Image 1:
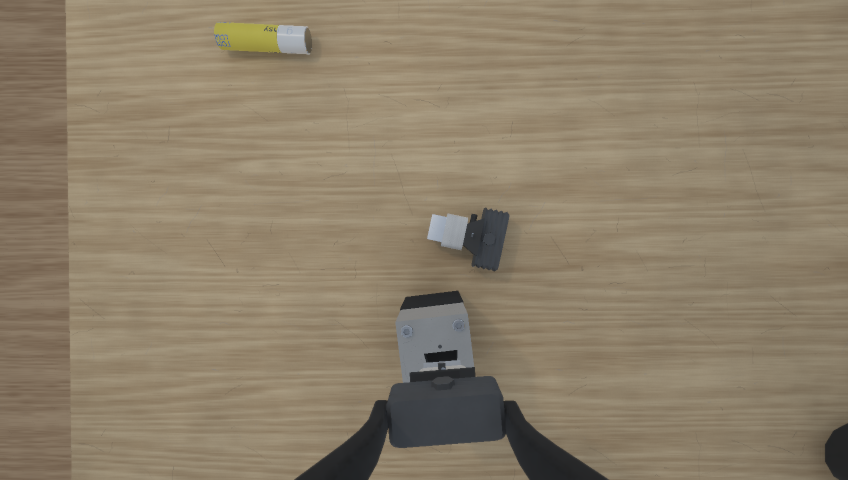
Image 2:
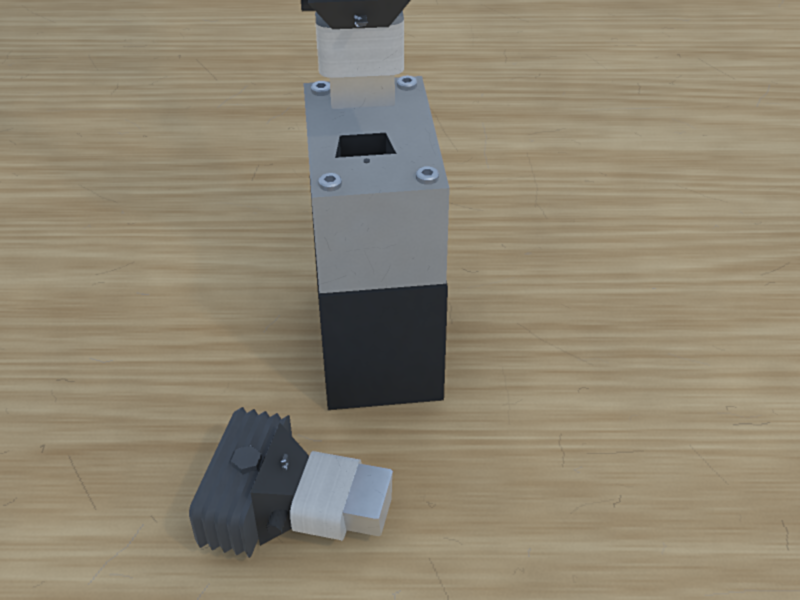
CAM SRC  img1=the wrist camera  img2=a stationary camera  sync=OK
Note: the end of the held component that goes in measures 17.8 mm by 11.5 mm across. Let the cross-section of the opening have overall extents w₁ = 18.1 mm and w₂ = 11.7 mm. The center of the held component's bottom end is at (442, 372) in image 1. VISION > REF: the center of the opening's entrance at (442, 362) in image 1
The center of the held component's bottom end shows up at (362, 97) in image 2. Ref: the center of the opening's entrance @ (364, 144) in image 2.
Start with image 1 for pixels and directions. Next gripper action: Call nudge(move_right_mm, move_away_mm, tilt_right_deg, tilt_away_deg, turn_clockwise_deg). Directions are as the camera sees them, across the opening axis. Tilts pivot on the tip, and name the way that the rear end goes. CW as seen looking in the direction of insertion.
nudge(-0.1, 0.0, 0, 0, -2)
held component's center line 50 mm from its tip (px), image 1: (446, 418)
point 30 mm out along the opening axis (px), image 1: (443, 383)
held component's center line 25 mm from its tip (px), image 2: (359, 16)
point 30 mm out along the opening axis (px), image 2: (361, 53)
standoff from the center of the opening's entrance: 15.9 mm
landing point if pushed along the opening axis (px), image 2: (364, 144)
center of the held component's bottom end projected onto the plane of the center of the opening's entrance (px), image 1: (442, 362)
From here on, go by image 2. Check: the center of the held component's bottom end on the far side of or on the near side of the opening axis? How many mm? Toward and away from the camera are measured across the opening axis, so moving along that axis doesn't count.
0.0 mm
